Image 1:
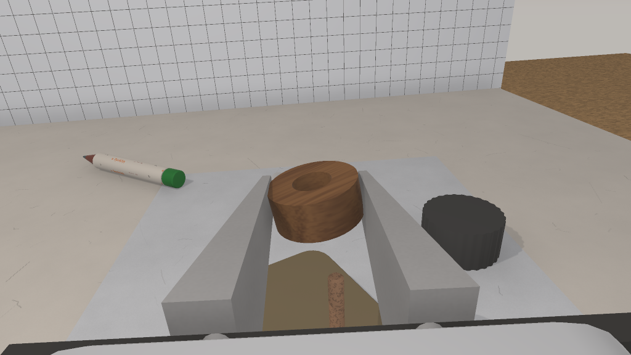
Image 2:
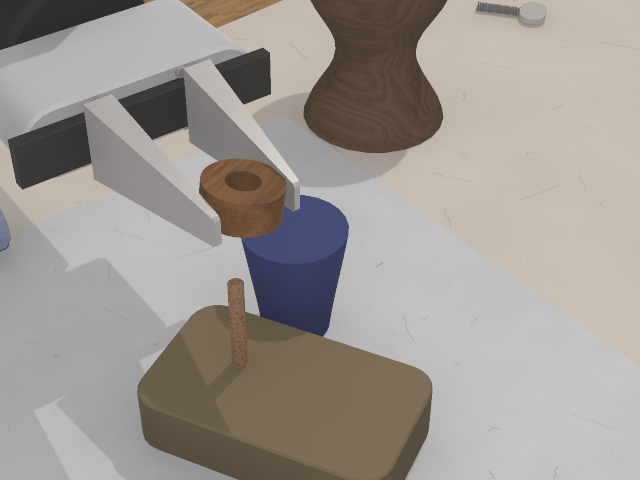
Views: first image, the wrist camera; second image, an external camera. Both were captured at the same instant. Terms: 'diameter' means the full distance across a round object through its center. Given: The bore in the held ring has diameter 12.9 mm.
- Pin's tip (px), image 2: [235, 281]
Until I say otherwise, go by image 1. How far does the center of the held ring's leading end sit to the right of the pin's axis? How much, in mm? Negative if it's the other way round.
-4.7
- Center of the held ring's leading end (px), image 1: [319, 216]
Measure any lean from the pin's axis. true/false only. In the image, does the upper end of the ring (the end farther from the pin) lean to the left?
true
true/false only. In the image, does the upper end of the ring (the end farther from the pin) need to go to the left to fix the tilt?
false
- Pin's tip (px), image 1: [335, 276]
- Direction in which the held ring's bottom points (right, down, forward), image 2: [-0.13, 0.82, 0.56]
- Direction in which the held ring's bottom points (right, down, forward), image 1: [0.20, 0.88, 0.43]
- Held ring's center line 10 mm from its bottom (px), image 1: [313, 190]
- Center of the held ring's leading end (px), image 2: [240, 214]
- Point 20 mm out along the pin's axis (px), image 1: [334, 230]
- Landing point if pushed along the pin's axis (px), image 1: [322, 281]
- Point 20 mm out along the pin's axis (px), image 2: [232, 238]
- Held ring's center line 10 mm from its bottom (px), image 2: [242, 189]
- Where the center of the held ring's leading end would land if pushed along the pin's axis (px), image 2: [243, 272]
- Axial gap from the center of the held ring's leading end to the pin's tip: 27.2 mm
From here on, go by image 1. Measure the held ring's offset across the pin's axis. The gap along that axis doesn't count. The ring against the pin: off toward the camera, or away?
toward the camera
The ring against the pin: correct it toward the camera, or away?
away
